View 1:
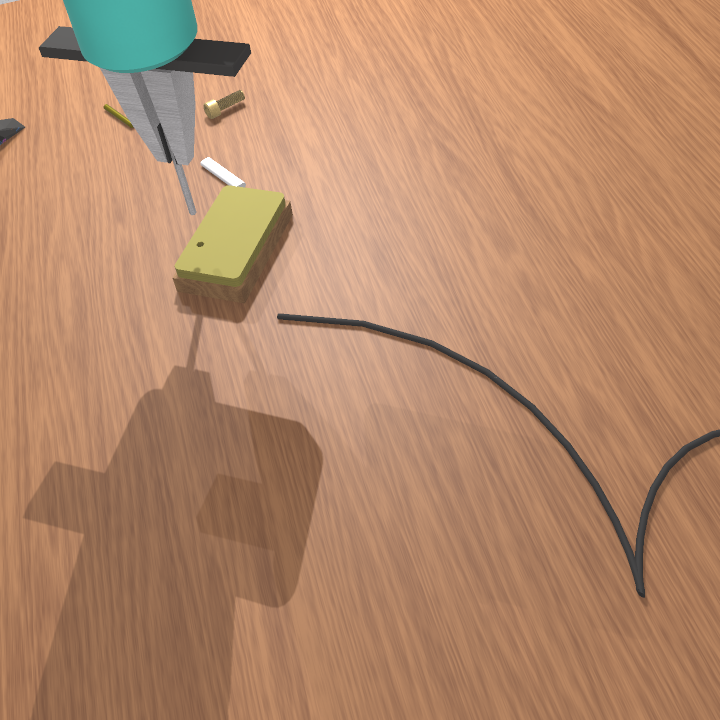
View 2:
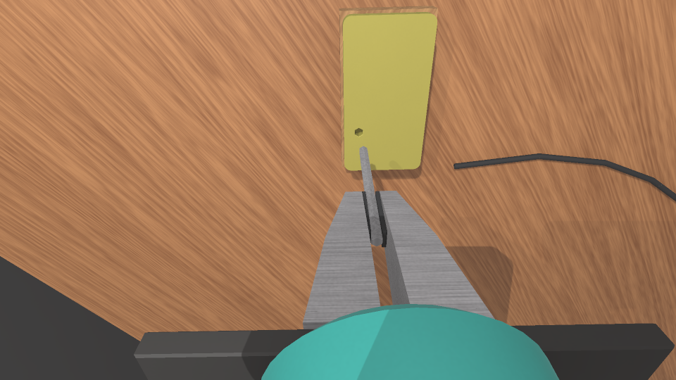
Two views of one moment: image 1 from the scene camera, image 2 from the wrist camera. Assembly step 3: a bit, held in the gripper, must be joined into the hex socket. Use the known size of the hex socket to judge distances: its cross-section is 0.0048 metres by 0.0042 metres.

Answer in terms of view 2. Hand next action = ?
Shift the bit 0.8 mm left and 1.1 mm away from the camera. Then slide it straight in.
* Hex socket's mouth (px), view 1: (200, 244)
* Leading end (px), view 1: (193, 213)
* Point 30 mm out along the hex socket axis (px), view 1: (188, 205)
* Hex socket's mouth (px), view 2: (358, 132)
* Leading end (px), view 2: (363, 149)
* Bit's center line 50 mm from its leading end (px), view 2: (372, 214)
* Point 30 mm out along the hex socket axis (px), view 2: (362, 158)
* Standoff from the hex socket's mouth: 23.5 mm
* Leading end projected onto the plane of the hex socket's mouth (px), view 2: (360, 130)
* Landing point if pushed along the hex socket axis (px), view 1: (201, 243)
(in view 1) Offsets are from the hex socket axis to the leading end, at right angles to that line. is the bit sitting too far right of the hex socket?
yes
